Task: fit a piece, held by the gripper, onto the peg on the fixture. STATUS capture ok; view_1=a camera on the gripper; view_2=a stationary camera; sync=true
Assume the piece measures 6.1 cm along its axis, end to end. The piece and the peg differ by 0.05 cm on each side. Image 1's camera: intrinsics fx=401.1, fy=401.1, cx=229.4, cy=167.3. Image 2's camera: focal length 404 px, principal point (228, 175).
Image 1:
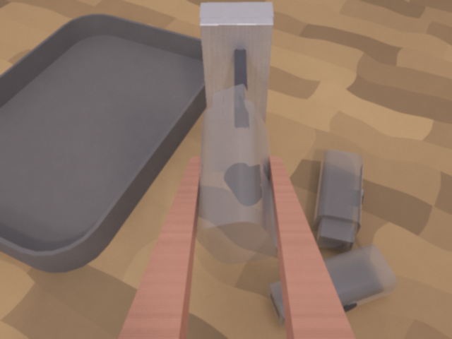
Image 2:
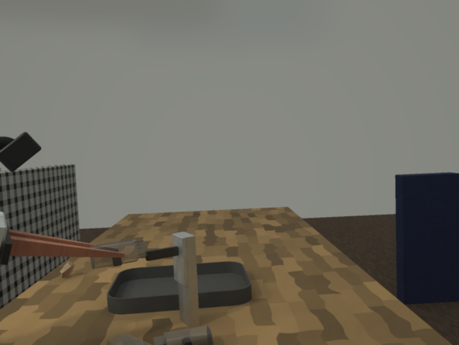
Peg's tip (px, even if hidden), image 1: (241, 120)
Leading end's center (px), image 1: (236, 104)
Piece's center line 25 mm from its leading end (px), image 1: (236, 153)
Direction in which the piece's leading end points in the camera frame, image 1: [0.00, -0.79, 0.62]
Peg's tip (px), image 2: (145, 256)
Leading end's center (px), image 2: (144, 248)
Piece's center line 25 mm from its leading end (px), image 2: (124, 252)
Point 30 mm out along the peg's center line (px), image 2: (120, 260)
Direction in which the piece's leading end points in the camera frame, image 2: [0.86, -0.07, 0.50]
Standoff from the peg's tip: 0.2 mm
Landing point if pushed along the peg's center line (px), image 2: (144, 248)
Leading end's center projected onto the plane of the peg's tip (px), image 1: (236, 104)
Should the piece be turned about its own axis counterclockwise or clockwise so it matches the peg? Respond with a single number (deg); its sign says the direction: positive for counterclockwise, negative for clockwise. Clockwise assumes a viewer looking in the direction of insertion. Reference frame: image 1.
-21
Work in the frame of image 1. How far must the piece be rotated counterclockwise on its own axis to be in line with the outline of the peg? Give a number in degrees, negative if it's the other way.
-21
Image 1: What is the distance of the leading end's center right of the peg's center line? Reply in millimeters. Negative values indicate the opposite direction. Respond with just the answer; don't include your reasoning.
-1.9
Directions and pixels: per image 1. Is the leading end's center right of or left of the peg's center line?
Left
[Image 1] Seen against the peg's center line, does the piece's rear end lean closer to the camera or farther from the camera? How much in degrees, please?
0°
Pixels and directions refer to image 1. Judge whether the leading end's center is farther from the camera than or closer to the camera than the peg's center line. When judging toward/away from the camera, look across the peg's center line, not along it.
Closer
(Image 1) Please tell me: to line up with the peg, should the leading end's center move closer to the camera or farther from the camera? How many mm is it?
8.8 mm farther
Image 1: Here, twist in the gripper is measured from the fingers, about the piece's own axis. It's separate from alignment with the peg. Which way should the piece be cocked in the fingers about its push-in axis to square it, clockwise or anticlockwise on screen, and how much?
clockwise, 21°
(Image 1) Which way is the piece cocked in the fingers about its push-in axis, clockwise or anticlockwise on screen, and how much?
anticlockwise, 21°
